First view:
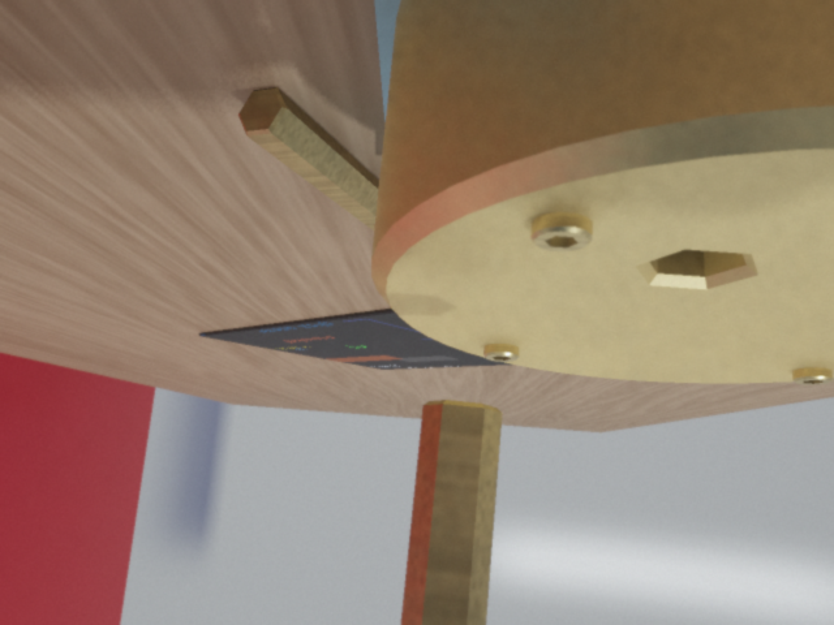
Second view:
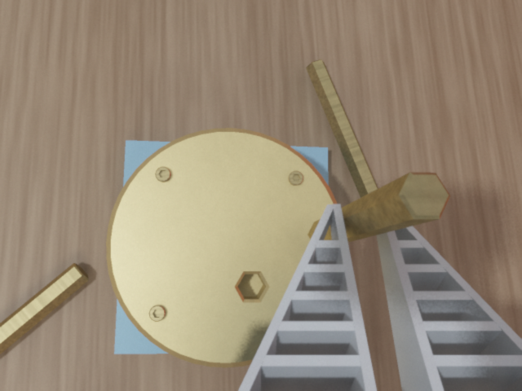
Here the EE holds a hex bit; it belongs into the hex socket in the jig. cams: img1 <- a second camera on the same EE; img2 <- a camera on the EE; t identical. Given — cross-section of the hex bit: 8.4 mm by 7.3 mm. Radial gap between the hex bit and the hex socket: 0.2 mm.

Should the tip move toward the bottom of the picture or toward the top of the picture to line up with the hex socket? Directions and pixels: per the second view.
Down
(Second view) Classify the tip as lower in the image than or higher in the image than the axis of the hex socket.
Higher
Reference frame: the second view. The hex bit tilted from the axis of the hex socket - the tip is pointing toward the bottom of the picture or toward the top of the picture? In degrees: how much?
3 degrees down
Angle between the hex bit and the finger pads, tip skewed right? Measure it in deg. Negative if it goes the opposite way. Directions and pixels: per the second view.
-7
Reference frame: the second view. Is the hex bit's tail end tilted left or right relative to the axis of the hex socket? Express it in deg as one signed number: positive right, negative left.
2
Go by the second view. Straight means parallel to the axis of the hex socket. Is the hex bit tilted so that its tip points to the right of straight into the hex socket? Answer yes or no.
no
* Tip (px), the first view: [463, 404]
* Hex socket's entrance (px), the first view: [696, 270]
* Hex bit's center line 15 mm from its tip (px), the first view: [449, 552]
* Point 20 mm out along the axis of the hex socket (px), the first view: [704, 505]
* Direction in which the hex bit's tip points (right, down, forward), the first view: [0.10, -0.97, 0.22]
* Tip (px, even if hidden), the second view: [321, 234]
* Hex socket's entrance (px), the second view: [252, 286]
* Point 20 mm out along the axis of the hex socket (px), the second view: [258, 292]
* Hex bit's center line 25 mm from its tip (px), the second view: [348, 224]
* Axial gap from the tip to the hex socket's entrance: 10.9 mm
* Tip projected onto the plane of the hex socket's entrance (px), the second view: [313, 236]
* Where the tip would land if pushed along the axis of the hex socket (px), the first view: [468, 306]
